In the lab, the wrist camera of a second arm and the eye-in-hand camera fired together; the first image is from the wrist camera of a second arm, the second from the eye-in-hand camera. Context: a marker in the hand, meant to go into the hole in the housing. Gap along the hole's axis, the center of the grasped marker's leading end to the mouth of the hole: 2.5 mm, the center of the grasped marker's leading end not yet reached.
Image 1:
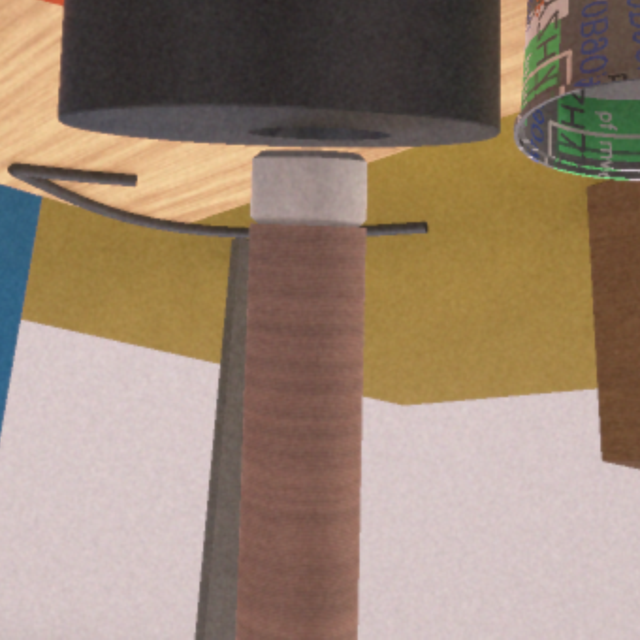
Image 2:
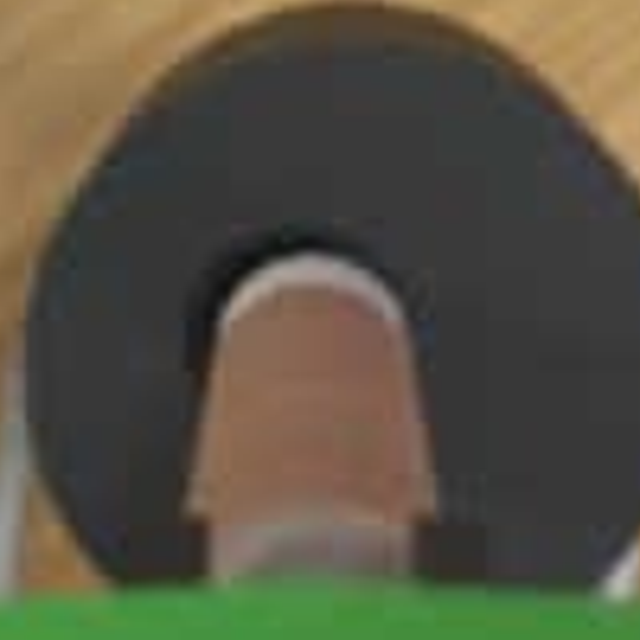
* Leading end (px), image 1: (309, 153)
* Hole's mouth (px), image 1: (319, 134)
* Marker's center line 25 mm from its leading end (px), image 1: (304, 350)
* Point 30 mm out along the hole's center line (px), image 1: (313, 372)
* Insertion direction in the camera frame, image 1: [0.03, -0.99, 0.12]
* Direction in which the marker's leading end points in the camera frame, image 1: [0.04, -0.99, 0.13]
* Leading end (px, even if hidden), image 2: (312, 344)
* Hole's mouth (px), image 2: (297, 340)
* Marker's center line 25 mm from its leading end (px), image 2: (312, 435)
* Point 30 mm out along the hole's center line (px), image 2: (293, 449)
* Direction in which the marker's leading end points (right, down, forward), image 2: [0.01, 0.01, 1.00]
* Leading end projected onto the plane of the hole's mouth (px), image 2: (312, 337)
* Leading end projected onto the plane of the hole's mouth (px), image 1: (310, 134)

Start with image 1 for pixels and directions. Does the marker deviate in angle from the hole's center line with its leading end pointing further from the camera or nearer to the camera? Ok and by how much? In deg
0°

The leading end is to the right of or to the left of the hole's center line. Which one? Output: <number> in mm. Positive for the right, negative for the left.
-1.2

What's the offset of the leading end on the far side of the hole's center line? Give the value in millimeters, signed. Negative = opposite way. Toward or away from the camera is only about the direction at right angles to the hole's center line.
0.4

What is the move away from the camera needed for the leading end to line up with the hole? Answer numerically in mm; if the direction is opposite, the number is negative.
-0.4
